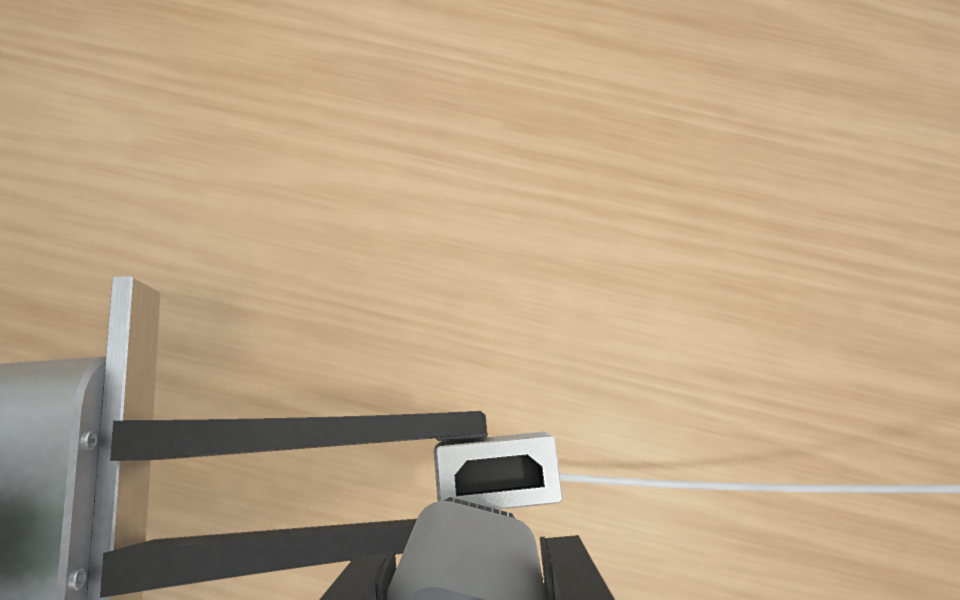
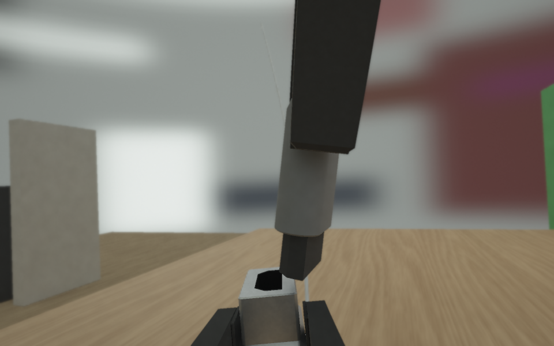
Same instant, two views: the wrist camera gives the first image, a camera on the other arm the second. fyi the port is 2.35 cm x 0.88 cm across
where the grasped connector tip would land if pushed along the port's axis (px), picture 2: (301, 282)
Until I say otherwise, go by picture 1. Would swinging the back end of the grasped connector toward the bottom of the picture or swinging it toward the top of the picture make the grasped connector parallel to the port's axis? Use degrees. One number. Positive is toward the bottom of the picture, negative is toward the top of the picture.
-11
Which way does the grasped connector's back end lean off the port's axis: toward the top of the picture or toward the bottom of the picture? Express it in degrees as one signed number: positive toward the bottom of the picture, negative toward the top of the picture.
11
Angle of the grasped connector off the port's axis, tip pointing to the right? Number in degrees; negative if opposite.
2
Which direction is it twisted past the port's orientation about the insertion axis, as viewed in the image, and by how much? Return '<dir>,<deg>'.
clockwise,20
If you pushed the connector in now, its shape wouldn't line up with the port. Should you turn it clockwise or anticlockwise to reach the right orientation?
Turn it anticlockwise.
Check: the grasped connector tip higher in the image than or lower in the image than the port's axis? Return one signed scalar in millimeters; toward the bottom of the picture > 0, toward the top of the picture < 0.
11
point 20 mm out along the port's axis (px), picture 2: (263, 220)
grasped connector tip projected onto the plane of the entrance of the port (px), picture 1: (476, 519)
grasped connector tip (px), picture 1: (476, 521)
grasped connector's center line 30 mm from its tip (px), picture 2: (310, 174)
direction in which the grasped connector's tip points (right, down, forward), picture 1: [0.03, 0.05, 1.00]
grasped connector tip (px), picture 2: (299, 267)
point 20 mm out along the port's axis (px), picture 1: (502, 477)
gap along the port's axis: 5 mm
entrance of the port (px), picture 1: (498, 474)
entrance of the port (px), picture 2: (269, 279)
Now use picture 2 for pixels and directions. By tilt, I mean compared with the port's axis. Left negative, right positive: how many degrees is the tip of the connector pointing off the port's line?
-11°
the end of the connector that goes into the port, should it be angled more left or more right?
right
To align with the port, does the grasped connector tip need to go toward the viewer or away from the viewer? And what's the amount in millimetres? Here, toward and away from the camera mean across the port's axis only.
away, 7 mm
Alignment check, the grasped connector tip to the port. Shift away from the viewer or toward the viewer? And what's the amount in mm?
away, 7 mm
